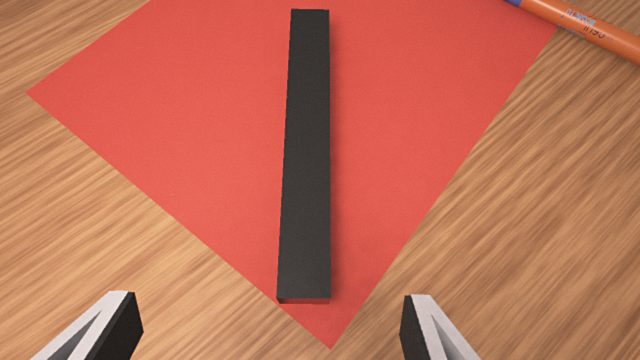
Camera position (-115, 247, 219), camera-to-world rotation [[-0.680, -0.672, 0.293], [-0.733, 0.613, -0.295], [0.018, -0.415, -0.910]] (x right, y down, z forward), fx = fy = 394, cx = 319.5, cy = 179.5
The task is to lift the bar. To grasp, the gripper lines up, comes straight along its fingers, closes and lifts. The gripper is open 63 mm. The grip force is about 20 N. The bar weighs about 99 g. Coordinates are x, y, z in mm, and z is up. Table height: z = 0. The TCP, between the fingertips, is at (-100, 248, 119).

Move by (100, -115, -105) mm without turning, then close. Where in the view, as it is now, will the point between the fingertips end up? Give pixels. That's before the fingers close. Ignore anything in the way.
(324, 83)

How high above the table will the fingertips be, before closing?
14 mm

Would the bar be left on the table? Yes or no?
No
